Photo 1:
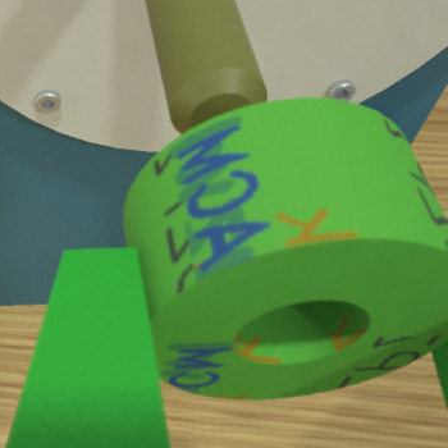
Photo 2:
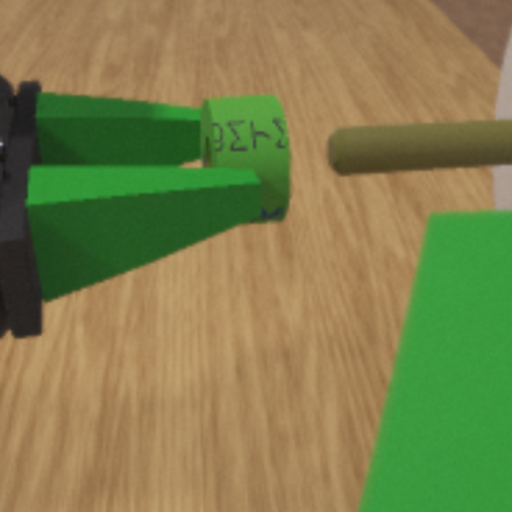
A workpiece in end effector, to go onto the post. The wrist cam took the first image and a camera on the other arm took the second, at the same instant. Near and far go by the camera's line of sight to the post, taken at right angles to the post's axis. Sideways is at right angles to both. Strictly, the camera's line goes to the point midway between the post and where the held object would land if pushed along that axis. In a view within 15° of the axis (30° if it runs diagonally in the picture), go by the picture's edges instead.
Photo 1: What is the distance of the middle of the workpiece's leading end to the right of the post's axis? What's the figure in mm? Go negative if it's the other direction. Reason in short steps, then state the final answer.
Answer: Leading end at x=260, y=202, post at x=221, y=118
Gap along the axis ≈ 13.3 mm
Pushed straight on, it lands at x=235, y=117
Its miss has a component of 13.8 px to the right
Scale that way ≈ 8.84 px/mm
Offset = 13.8 / 8.84 = 1.6 mm
=> +1.6

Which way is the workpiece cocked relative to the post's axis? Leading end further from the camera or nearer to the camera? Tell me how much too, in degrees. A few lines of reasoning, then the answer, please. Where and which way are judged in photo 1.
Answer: Leading end at x=260, y=202
10 mm back along its center line: x=283, y=279
If it were straight, that would be at x=283, y=279
The difference has a component of 0.0 px nearer to the camera
At about 5.24 px/mm, that's 0.0 / 5.24 = 0.0 mm
Its rear end leans asin(0.0 / 10) = 0° that way
=> 0 degrees

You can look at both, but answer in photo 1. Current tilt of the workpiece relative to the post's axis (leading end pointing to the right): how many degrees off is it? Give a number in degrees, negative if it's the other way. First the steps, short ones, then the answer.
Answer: Leading end at x=260, y=202
10 mm back along its center line: x=283, y=279
If it were straight, that would be at x=283, y=279
The difference has a component of 0.0 px to the left
At about 10.77 px/mm, that's 0.0 / 10.77 = 0.0 mm
Its rear end leans asin(0.0 / 10) = 0° that way
=> 0
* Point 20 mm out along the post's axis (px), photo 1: x=259, y=253
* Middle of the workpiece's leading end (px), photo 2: x=277, y=158
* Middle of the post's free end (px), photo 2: x=330, y=152
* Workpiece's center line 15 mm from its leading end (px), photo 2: x=213, y=162
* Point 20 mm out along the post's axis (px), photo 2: x=247, y=157
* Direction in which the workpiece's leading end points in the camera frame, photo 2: [0.97, -0.07, 0.24]
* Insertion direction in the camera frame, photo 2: [0.97, -0.07, 0.24]
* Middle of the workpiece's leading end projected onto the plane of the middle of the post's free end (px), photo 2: x=332, y=154
